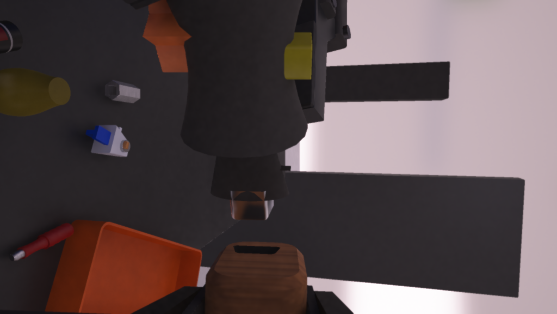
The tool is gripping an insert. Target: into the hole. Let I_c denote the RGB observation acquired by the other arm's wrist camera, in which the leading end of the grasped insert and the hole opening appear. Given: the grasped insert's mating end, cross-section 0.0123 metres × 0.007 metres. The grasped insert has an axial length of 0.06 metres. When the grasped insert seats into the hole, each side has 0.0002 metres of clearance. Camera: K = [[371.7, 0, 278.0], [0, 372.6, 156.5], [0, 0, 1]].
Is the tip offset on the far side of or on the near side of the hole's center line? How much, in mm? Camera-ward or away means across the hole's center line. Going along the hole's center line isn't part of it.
Far side, 5.2 mm
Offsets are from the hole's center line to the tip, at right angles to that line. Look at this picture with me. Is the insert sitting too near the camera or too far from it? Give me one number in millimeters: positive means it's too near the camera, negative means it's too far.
-5.2 mm
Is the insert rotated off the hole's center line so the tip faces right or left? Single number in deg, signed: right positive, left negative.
4
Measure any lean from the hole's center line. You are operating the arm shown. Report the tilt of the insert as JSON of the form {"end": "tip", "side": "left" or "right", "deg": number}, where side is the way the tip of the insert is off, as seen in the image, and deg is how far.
{"end": "tip", "side": "right", "deg": 4}
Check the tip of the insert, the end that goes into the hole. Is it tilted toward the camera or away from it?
Away from it
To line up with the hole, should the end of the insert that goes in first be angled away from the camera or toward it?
toward
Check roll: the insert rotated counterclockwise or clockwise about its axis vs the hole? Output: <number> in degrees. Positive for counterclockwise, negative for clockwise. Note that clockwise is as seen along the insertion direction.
-2
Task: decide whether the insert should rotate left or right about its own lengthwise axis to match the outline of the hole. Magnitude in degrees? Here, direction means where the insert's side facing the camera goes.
Right, 2°
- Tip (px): (251, 211)
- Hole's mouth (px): (256, 249)
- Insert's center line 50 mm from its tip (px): (238, 25)
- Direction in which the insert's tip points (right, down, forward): [0.01, 0.85, 0.53]
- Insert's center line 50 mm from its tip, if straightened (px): (256, 30)
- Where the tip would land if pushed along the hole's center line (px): (250, 244)
